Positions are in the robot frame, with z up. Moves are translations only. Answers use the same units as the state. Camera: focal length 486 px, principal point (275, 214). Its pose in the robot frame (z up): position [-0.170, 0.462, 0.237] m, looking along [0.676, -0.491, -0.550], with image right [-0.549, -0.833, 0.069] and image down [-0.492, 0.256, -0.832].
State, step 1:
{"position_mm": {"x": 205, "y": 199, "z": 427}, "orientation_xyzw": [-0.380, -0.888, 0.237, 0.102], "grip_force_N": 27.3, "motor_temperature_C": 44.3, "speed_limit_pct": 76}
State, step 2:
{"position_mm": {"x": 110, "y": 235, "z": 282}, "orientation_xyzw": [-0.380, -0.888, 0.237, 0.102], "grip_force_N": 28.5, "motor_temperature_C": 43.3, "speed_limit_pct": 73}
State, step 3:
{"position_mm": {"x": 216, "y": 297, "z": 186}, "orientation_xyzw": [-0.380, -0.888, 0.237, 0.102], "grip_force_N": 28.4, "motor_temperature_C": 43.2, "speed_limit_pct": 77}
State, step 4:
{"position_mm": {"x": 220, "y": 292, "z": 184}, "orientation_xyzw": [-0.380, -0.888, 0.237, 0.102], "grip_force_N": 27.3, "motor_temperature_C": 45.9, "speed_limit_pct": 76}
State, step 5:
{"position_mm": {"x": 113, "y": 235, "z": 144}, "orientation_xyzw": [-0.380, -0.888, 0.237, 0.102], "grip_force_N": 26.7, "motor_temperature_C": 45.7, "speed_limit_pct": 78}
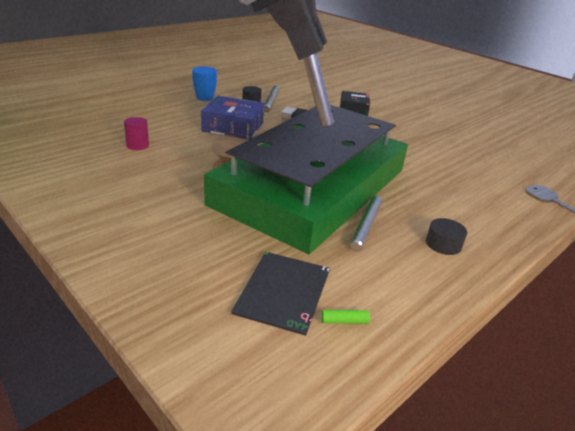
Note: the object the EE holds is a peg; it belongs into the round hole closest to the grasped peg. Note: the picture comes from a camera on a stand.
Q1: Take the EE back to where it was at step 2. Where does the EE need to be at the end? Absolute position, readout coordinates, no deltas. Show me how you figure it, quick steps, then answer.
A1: Now at {"x": 113, "y": 235, "z": 144}
Move by {"x": -3, "y": 0, "z": 138}
x: 113 - 3 = 110
y: 235 + 0 = 235
z: 144 + 138 = 282
Answer: {"x": 110, "y": 235, "z": 282}

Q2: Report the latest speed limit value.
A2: 78%
